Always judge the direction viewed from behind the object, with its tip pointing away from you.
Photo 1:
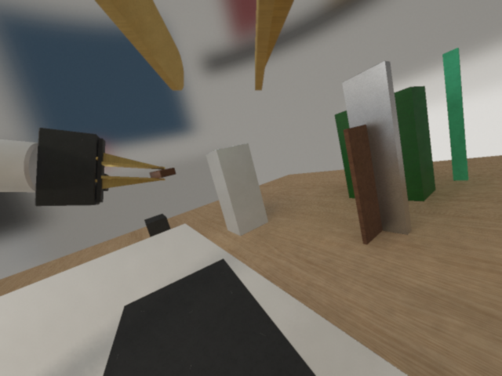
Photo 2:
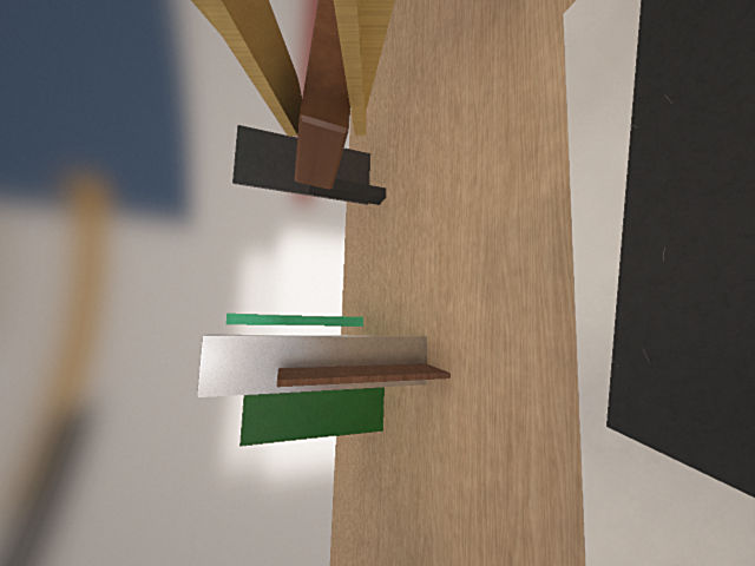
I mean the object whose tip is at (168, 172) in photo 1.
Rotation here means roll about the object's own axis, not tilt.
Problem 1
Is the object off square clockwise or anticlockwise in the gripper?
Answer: clockwise
